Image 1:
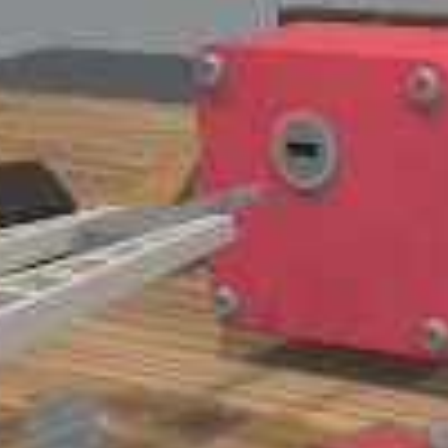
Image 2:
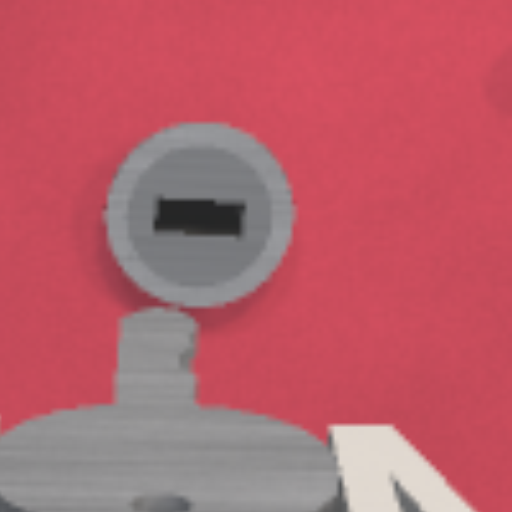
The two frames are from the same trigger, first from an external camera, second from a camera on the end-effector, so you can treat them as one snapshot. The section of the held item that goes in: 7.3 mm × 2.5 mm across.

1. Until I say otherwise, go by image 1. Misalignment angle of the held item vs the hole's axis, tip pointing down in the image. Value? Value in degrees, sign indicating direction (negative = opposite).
0
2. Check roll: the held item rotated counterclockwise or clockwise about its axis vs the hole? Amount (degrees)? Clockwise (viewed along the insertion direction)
2° counterclockwise
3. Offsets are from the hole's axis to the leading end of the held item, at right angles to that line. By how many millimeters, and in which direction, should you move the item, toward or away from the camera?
5 mm toward the camera
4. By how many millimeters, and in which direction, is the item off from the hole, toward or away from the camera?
5 mm away from the camera
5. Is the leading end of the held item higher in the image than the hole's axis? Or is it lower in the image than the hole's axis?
Lower
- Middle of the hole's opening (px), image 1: (302,149)
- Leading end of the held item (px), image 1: (263,189)
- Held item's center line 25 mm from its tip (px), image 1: (186,214)
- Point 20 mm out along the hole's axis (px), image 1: (242,168)
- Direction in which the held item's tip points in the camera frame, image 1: [0.75, -0.23, 0.61]
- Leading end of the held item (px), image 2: (162,321)
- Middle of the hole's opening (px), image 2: (199,217)
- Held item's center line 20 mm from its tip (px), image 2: (162,398)
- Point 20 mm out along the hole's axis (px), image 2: (202,278)
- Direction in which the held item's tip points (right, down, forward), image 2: [0.08, -0.37, 0.93]
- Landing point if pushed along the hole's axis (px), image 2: (163,289)
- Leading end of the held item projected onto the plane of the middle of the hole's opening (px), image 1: (293,180)
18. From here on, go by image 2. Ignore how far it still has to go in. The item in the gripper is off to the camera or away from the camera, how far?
Away from the camera, 7 mm.
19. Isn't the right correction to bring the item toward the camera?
Yes
